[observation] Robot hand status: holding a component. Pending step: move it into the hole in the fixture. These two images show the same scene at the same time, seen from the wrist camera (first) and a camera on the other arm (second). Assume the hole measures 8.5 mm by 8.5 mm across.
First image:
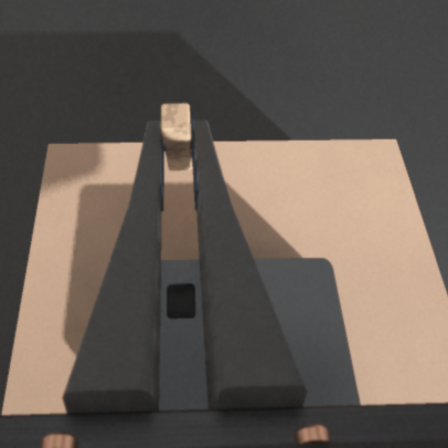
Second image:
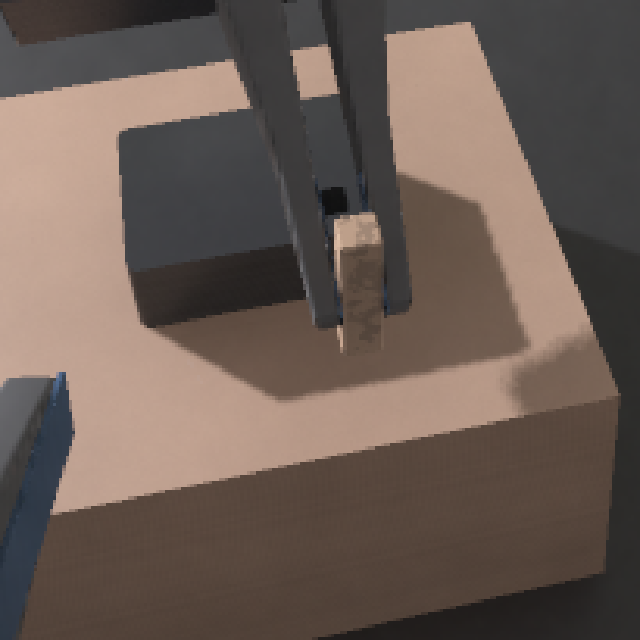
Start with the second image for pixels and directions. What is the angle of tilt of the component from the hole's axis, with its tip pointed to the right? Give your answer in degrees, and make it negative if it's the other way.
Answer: -3
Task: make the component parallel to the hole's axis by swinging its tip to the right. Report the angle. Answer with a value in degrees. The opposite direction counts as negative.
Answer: 3
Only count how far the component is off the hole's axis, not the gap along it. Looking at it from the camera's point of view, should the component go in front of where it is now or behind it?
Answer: behind
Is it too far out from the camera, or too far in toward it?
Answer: Too far in toward the camera, 40 mm.
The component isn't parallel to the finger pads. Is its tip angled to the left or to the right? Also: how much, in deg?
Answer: Left, 3 degrees
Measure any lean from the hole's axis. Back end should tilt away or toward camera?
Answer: away
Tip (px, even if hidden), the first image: (179, 159)
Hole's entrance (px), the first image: (180, 300)
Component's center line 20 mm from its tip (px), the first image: (177, 136)
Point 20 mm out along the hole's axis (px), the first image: (181, 299)
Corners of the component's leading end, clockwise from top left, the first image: (169, 149), (189, 148), (190, 169), (169, 170)
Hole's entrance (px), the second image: (329, 202)
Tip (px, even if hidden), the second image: (359, 339)
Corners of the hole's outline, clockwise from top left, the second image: (307, 192), (344, 185), (350, 211), (313, 218)
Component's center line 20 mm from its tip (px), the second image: (358, 278)
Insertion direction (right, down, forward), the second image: [0.03, 0.77, 0.63]
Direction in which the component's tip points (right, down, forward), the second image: [-0.02, 0.74, 0.67]
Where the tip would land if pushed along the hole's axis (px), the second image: (359, 340)
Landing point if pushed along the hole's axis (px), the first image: (179, 159)
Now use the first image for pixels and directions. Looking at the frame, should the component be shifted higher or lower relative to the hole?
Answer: Lower
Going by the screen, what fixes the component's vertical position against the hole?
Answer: Bring it lower
